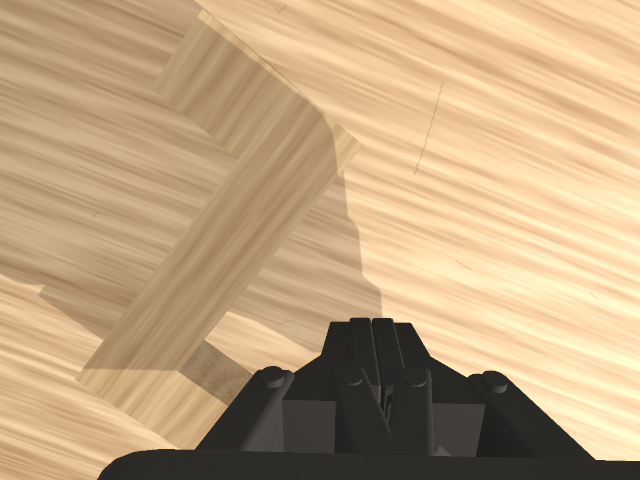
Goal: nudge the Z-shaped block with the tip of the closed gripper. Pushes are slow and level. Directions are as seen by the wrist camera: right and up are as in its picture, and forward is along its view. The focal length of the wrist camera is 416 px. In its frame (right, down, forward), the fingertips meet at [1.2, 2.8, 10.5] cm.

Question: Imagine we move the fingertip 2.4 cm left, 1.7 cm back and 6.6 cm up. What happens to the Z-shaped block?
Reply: It slides, and turns counterclockwise by about 35° (seen from above).

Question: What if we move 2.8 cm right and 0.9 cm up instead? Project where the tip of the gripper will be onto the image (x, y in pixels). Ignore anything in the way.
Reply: [479, 314]
